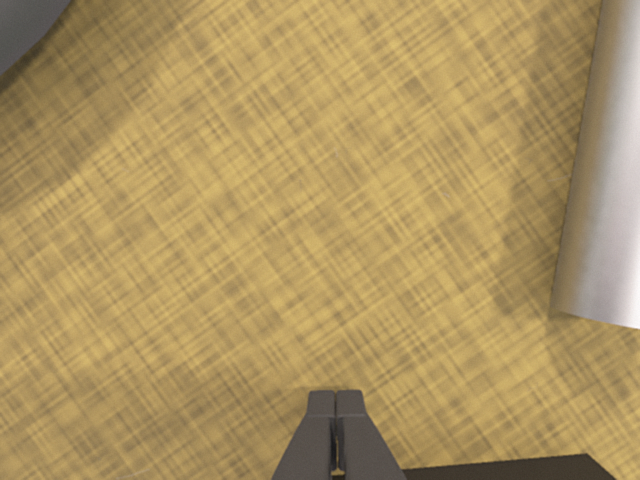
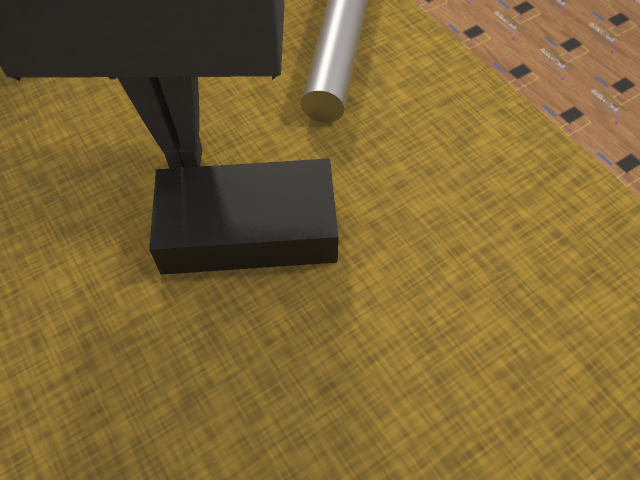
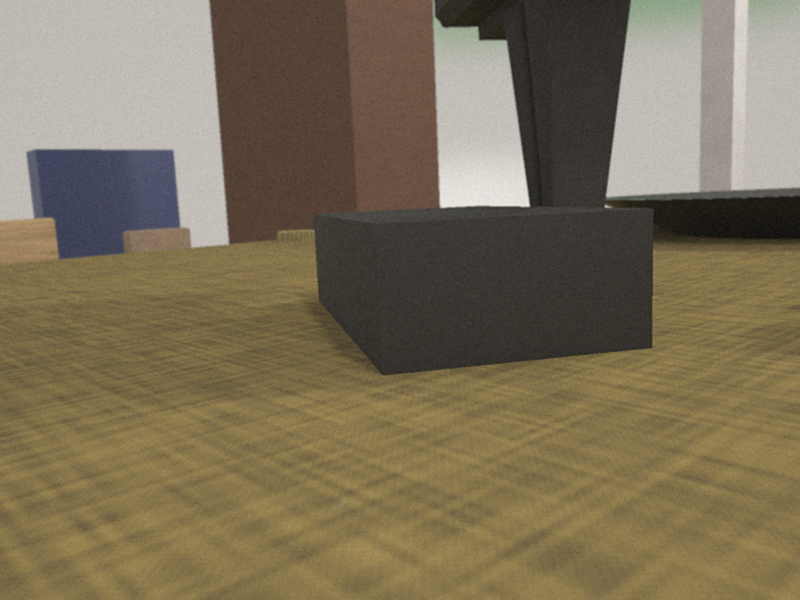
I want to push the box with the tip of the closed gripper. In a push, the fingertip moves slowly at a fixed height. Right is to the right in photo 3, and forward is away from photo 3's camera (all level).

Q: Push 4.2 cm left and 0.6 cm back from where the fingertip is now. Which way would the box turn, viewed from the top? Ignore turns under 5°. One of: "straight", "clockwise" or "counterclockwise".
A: counterclockwise
